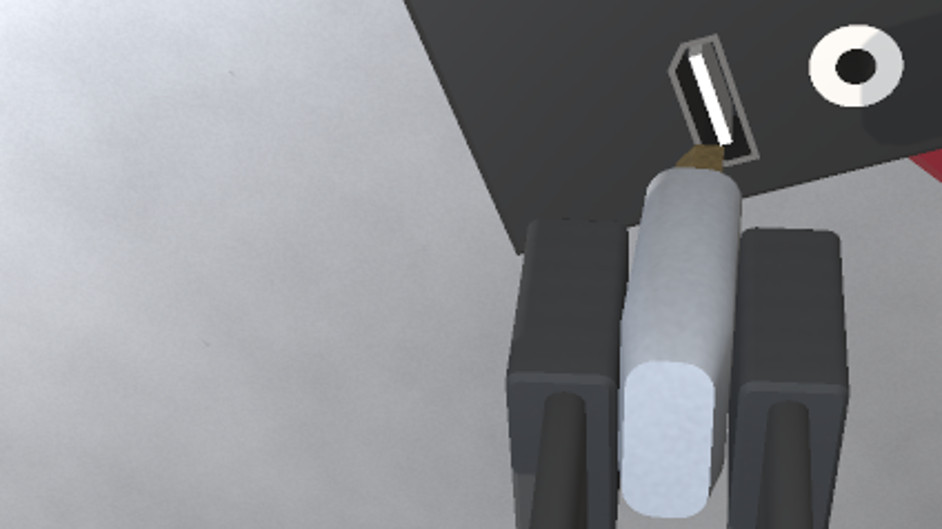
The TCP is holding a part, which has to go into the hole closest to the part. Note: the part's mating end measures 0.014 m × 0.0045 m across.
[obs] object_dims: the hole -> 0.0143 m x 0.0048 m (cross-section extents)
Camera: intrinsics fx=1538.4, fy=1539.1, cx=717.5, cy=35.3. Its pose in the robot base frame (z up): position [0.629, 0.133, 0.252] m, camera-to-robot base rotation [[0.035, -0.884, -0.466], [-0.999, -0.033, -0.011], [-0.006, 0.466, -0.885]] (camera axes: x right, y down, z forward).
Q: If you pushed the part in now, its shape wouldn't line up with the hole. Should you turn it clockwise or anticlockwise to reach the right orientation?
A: Turn it anticlockwise.
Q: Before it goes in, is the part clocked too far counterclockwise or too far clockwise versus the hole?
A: clockwise
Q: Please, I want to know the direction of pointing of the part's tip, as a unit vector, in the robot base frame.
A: [-0.09, -0.05, -1.00]
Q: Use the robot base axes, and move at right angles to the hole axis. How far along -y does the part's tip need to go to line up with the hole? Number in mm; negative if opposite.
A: 1
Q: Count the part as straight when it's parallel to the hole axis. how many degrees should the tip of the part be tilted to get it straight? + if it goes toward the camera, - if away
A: +5°
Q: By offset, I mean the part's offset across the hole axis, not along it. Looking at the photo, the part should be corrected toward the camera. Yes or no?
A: Yes
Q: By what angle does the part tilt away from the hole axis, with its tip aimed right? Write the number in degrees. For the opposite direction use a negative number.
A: 3
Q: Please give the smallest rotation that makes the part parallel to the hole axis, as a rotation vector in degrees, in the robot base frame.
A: [3, -5, 0]
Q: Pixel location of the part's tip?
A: [697, 207]
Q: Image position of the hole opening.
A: [710, 104]
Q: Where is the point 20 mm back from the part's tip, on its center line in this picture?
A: [682, 322]
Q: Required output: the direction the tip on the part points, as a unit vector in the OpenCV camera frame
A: [0.05, -0.39, 0.92]
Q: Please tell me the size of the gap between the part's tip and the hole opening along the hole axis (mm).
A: 15 mm
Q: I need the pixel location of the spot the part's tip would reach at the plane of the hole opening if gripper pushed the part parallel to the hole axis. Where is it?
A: [700, 128]
